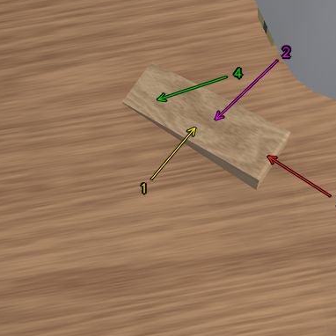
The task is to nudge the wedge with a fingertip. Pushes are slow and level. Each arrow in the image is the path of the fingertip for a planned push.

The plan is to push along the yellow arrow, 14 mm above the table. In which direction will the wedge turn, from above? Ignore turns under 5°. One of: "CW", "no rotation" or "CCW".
CW
